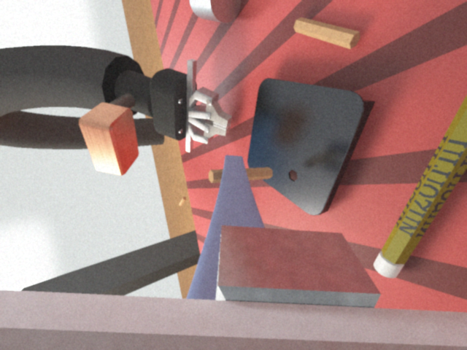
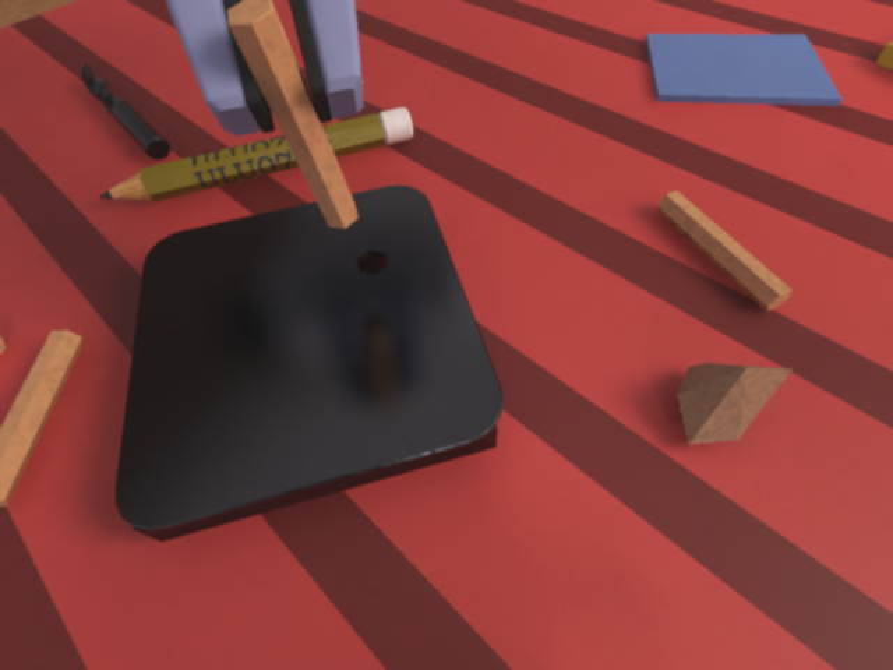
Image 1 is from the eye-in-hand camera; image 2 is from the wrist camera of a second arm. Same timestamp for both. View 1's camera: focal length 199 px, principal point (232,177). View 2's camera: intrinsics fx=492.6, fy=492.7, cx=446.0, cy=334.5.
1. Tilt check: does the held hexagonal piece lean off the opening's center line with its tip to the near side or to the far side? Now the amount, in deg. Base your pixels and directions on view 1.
0°

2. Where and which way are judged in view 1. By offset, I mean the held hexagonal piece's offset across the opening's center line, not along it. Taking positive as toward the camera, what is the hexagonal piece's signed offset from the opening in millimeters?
-1 mm

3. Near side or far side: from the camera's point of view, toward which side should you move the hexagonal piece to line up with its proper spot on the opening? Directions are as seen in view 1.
Near side

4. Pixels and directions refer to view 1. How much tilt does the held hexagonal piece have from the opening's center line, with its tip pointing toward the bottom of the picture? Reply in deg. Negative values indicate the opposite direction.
7

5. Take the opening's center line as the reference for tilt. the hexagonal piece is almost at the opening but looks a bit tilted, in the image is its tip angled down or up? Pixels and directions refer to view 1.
its tip is angled down.

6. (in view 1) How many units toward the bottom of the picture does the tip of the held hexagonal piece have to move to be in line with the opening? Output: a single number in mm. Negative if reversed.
6

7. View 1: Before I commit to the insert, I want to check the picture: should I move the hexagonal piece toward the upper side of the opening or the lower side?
Move it toward the lower side in the picture.
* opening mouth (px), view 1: (292,175)
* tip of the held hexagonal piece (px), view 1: (269,173)
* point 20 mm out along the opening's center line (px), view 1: (272,180)
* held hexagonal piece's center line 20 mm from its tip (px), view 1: (244,174)
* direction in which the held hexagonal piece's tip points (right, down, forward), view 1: [0.87, -0.06, 0.50]
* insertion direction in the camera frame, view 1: [0.84, -0.18, 0.51]
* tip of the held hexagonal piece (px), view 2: (342,216)
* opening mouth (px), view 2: (372,261)
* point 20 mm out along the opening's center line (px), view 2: (356,200)
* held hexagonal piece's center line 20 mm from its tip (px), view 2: (308,141)
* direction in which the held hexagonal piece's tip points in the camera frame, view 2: [0.13, 0.49, 0.86]
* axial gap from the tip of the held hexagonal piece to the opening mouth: 20 mm
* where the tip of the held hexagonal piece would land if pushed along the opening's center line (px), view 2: (360,277)
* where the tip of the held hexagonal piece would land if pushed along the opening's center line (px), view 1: (289,168)

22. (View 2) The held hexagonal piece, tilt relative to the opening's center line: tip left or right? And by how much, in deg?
6° right

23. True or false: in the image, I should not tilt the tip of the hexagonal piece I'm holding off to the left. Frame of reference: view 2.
False

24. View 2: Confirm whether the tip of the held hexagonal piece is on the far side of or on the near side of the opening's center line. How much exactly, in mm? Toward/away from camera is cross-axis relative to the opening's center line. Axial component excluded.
4 mm to the near side

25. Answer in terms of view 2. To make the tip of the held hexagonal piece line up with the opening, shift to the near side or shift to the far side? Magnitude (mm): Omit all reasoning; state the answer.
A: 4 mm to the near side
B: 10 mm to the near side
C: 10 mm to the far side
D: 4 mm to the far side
D
